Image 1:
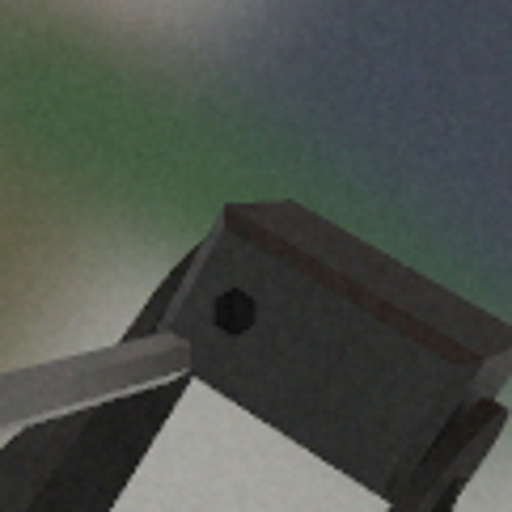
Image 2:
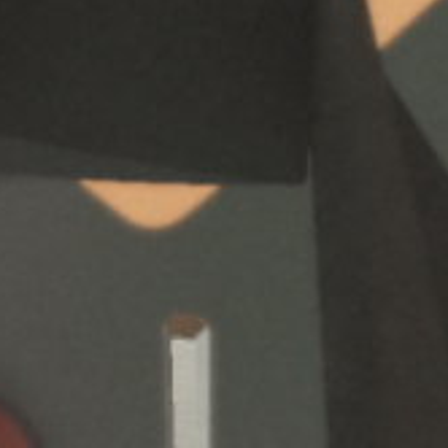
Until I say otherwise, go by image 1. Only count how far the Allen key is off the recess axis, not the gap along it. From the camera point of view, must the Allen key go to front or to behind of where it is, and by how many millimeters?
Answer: To behind, 2.1 mm
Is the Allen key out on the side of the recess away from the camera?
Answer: No
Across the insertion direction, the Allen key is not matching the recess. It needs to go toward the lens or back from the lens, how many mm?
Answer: Back from the lens, 2.1 mm.
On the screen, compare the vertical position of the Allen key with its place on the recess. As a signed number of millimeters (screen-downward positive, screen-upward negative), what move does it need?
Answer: -2.6 mm
